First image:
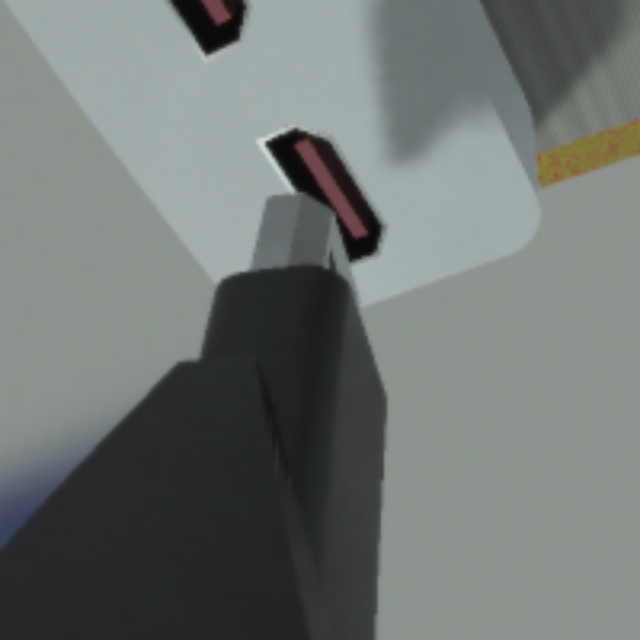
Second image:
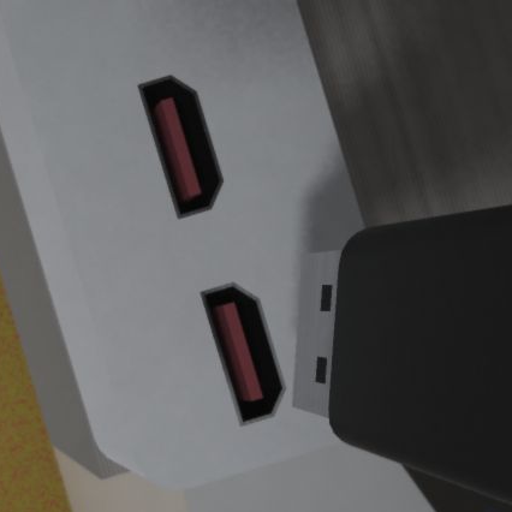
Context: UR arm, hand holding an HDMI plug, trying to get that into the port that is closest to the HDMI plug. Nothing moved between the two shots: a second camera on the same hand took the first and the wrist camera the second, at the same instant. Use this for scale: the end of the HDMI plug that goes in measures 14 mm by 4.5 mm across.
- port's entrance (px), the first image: (330, 195)
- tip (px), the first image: (319, 258)
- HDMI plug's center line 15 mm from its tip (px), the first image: (296, 414)
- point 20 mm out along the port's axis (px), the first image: (297, 349)
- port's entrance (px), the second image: (246, 351)
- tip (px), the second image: (319, 331)
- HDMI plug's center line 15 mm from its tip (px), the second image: (454, 344)
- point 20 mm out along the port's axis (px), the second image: (374, 345)
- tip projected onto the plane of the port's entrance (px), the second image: (255, 337)
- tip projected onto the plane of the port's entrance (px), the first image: (337, 178)
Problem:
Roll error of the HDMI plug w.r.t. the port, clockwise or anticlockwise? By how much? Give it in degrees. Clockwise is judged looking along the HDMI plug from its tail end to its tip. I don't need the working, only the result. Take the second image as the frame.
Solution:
clockwise, 17°
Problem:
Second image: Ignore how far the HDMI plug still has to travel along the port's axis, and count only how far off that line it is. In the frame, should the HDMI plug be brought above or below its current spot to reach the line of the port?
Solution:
Below
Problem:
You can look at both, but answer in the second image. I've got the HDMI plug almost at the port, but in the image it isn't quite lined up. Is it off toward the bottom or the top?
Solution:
top
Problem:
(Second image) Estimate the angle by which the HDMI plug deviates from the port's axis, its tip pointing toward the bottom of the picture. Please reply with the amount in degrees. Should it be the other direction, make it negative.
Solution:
-6
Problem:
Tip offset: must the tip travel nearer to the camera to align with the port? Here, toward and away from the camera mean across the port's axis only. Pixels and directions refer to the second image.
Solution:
yes
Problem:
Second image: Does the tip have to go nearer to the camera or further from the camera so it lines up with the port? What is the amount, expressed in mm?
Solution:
nearer, 1.1 mm
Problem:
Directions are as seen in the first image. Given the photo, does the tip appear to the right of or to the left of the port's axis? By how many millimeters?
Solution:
right, 0.2 mm
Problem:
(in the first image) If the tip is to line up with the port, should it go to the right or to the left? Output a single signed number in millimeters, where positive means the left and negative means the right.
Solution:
0.2
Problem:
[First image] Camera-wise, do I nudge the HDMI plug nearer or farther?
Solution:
farther
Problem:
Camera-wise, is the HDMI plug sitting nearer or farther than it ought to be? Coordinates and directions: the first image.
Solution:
nearer
